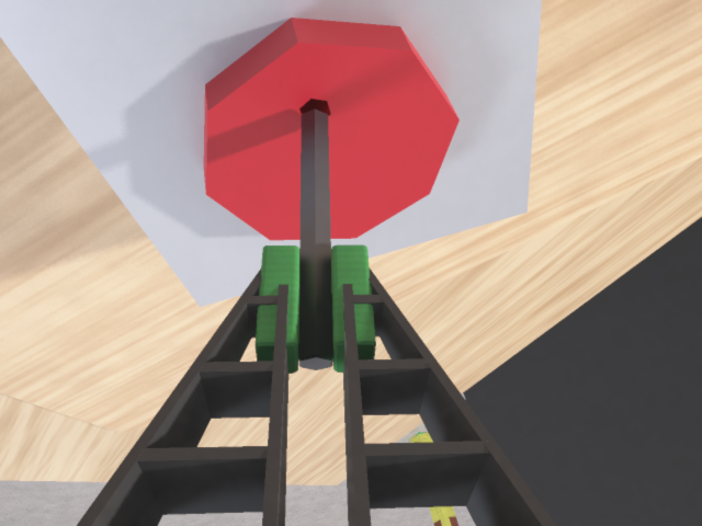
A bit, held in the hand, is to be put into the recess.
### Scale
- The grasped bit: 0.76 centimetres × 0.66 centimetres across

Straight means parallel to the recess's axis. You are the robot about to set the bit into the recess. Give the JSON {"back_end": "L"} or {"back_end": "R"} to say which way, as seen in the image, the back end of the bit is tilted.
{"back_end": "L"}
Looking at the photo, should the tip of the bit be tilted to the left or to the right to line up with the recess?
To the left.
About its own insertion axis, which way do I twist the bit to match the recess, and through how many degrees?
Counterclockwise, through 13 degrees.
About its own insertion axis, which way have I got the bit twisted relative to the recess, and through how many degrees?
Clockwise, through 13 degrees.
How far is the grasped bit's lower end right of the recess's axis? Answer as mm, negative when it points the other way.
-1
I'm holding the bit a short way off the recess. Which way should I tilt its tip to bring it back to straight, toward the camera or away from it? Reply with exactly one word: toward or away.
away
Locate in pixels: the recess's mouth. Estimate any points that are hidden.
(315, 111)
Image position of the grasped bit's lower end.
(314, 119)
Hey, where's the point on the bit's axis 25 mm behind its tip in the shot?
(315, 199)
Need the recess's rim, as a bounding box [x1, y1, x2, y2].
[299, 98, 330, 124]
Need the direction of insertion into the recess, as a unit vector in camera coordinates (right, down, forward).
[-0.21, -0.77, 0.61]
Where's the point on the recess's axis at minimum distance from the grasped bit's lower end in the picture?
(316, 117)
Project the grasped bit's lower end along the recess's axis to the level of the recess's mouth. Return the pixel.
(313, 113)
